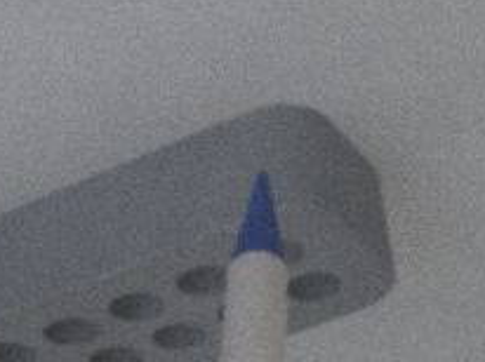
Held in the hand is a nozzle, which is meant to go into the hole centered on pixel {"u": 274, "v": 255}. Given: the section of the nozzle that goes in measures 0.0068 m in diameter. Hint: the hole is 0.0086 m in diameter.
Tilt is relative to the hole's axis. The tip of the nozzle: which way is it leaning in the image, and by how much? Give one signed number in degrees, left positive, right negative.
-5°

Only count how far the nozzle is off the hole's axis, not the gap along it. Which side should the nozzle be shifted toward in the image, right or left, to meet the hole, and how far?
Right, 0.8 mm

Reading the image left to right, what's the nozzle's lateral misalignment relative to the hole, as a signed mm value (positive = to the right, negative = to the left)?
-0.8 mm

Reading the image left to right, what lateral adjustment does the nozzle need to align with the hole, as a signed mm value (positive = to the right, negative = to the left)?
+0.8 mm

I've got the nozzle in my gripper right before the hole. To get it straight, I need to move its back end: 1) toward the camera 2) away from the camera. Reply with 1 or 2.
2

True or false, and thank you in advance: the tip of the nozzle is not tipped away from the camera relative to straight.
False

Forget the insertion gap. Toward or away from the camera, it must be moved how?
Away from the camera

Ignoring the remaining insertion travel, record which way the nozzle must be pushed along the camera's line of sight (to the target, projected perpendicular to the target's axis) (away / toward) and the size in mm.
Away, 22.9 mm

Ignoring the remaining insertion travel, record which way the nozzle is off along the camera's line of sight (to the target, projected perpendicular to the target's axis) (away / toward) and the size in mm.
Toward, 22.9 mm
